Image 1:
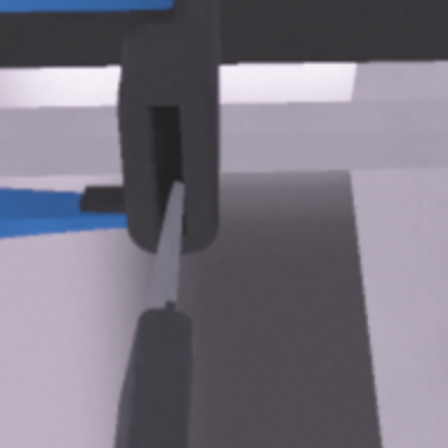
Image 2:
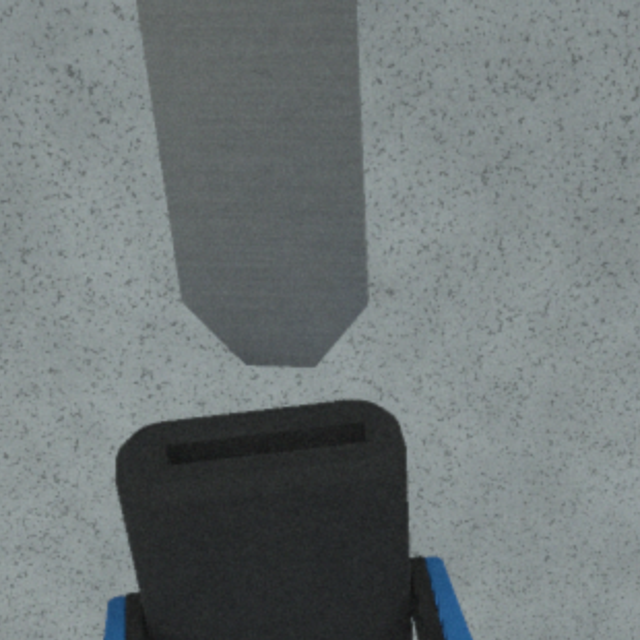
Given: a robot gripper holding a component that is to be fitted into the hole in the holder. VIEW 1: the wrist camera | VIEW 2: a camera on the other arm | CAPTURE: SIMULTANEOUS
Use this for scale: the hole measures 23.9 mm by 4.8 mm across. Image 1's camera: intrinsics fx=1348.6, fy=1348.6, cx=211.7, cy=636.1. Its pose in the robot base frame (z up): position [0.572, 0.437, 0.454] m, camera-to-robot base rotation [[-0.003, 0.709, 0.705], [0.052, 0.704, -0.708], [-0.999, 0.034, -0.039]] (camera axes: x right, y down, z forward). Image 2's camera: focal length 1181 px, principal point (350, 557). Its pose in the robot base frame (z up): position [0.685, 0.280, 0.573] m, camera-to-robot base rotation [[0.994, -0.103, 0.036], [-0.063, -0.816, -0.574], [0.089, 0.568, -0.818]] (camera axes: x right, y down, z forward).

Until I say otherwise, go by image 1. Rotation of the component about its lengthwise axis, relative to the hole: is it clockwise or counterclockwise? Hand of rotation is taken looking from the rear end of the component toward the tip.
Clockwise

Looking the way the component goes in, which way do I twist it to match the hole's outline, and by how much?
Counterclockwise, 16°

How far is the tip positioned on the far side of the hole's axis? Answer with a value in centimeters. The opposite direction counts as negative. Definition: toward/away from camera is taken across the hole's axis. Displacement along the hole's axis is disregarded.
0.26

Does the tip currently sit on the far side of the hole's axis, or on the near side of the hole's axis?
Far side

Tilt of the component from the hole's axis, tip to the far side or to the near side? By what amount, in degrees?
1 degree to the near side

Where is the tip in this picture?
(167, 215)

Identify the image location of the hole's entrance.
(169, 175)

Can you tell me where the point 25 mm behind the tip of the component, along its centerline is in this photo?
(161, 293)

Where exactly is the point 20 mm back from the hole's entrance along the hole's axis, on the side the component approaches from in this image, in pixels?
(165, 231)

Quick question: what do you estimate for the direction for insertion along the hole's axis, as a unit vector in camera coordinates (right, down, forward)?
[0.01, -0.70, 0.71]

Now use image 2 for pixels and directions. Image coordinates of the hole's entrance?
(266, 438)

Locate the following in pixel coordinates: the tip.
(280, 364)

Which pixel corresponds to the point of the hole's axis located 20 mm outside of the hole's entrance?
(247, 282)

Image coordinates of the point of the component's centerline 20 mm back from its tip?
(264, 193)

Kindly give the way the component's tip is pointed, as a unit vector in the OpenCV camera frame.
[0.05, 0.78, 0.63]

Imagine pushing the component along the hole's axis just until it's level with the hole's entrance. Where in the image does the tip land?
(288, 436)

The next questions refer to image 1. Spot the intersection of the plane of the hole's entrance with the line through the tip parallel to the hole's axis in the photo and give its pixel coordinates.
(169, 189)

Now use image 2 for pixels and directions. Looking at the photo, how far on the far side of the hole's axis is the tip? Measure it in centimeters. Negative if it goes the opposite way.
0.00

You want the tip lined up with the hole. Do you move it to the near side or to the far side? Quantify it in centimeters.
0.00 cm

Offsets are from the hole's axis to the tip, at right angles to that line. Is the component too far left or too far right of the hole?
right

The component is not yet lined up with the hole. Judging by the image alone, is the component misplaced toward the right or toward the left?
Toward the right
